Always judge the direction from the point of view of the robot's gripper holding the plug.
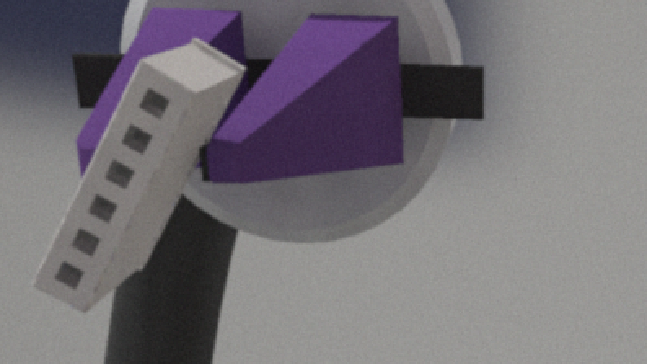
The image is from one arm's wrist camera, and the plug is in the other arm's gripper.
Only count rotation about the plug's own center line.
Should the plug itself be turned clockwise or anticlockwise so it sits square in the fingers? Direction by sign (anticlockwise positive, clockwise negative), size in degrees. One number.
-31
